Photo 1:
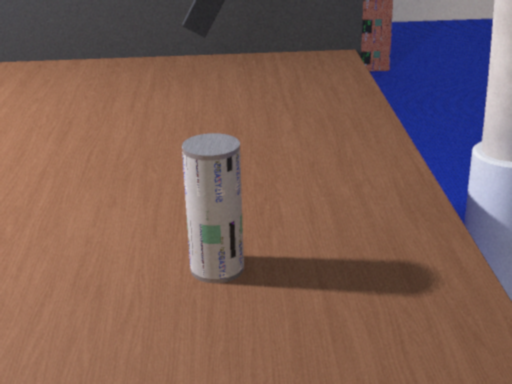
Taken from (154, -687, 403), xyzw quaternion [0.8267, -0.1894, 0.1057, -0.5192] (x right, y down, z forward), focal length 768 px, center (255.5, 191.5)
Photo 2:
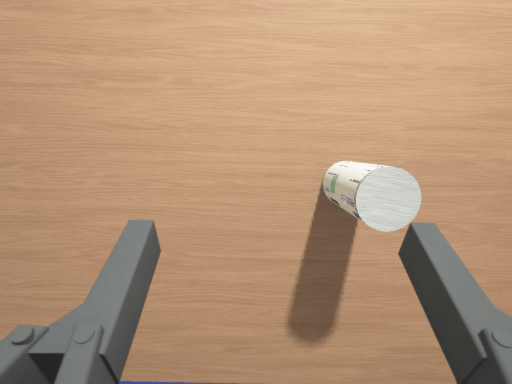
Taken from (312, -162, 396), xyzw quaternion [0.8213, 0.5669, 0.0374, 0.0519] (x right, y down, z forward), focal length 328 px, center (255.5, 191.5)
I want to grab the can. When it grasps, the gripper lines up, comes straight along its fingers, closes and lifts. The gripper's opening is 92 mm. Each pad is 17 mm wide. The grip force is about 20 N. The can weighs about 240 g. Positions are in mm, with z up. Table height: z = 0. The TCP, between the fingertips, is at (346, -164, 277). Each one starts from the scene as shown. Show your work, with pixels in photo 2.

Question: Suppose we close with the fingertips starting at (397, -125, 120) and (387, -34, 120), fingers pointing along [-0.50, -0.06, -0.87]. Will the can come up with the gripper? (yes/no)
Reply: Open fingertips: (329, 227) and (428, 179)
Their height above the table: 120 mm
Way in: clear.
The fingers overlap it by 20 mm from their tips.
Width at the pads: 52 mm
Once gripped, the pads press on it head-on.
Weight: about 240 g
Center of mass: (361, 189)
The pads can hold that.
Answer: yes

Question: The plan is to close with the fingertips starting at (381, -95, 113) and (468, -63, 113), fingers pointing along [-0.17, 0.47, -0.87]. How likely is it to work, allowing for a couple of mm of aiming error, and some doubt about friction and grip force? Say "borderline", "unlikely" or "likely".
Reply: Open fingertips: (354, 197) and (418, 273)
Their height above the table: 113 mm
Way in: a finger hits the can at (356, 205).
Answer: unlikely

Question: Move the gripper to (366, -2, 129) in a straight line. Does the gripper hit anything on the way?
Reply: Path of the gripper's tip: (280, 237) to (464, 141)
Height above the table: 277 mm to 129 mm
Nothing is in the way.
Answer: No

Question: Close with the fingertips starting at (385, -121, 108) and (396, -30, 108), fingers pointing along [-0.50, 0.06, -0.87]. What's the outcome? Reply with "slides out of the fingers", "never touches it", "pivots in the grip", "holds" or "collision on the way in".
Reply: Open fingertips: (326, 210) and (427, 186)
Their height above the table: 108 mm
Way in: clear.
The fingers overlap it by 34 mm from their tips.
Width at the pads: 52 mm
Once gripped, the pads press on it head-on.
Weight: about 240 g
Center of mass: (361, 189)
The pads can hold that.
Answer: holds

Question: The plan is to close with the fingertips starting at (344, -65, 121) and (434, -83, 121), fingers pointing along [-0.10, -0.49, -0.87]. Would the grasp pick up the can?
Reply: Open fingertips: (377, 143) and (390, 249)
Their height above the table: 121 mm
Way in: clear.
The fingers overlap it by 20 mm from their tips.
Width at the pads: 52 mm
Once gripped, the pads press on it head-on.
Weight: about 240 g
Center of mass: (361, 189)
The pads can hold that.
Answer: Yes
